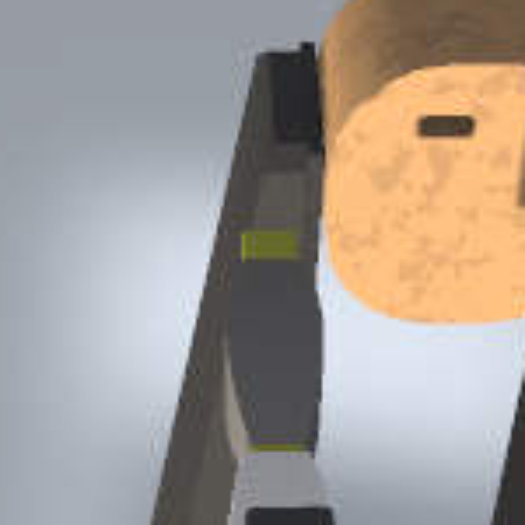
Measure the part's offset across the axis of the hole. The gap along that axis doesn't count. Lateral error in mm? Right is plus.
-13.9 mm

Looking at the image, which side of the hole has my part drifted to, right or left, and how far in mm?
Left, 13.9 mm

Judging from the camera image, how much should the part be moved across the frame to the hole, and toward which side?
13.9 mm toward the right
